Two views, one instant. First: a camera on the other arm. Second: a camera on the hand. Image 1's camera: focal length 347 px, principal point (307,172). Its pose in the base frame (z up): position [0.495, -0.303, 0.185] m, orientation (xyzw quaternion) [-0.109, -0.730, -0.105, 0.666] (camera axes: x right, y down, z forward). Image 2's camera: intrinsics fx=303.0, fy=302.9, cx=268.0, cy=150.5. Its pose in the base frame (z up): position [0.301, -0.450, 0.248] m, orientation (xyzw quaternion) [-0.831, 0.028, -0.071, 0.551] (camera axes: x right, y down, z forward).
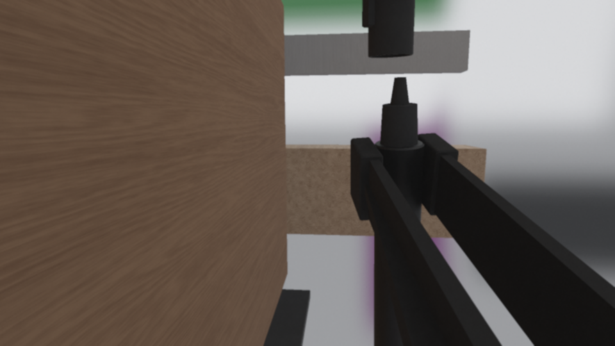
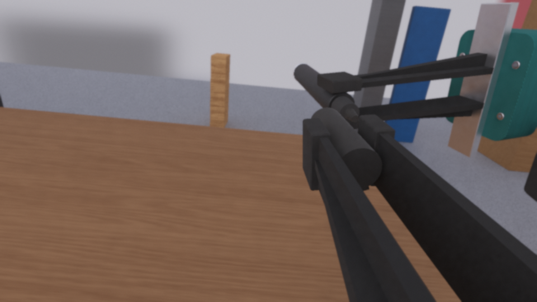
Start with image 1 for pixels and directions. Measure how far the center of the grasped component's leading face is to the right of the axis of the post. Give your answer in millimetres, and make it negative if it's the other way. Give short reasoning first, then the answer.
Leading end at (390,56), post at (400,77)
Gap along the axis ≈ 7.1 mm
Pushed straight on, it lands at (390,75)
Its miss has a component of 10.2 px left
Scale that way ≈ 2.85 px/mm
Offset = 10.2 / 2.85 = 3.6 mm
=> -3.6
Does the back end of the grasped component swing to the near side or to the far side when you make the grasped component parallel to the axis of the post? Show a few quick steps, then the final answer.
If it were straight, the grasped component would be seen about 91° from end-on
It's seen about 94° from end-on
Its back end leans 94 - 91 = 3° to the far side, so its leading end points to the near side
=> Near side
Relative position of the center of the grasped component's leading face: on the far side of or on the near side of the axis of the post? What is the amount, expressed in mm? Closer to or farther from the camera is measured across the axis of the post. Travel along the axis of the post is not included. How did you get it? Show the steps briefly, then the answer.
Image 1: leading end at (390,56), post at (400,77)
Image 2: leading end at (325,123), post at (355,118)
Let g be the gap along the axis, d the offset away from image 1's camera, and s the offset to the right in image 1
s ≈ -3.6 mm
In image 1 it looks 7.9 mm out along the axis: 1.0 g + 0.04 d = 7.9
In image 2 it looks -9.6 mm out along the axis: 0.5 g - 0.78 d - 0.38 s = -9.6
Solving: g = 7.2 mm, d = 18.6 mm
=> 18.6 mm to the far side
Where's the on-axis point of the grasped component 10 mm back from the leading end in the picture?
(390,28)
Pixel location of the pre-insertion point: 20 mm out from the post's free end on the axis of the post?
(401,12)
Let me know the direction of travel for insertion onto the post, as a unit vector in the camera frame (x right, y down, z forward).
[0.06, 0.95, 0.30]
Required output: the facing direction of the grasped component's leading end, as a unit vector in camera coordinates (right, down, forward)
[0.04, 0.97, 0.24]
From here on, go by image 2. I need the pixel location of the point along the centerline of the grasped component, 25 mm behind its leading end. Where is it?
(338,141)
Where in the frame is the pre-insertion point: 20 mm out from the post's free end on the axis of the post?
(371,132)
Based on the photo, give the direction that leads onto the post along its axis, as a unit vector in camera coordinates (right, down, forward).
[-0.12, -0.42, 0.90]
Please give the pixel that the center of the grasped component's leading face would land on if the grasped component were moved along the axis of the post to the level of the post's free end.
(321,118)
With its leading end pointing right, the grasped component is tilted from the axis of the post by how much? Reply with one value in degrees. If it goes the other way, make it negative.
3
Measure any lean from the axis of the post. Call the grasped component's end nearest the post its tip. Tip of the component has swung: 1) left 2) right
2
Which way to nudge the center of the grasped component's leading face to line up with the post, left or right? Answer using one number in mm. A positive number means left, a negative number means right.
-18.9
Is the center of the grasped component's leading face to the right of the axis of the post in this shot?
No
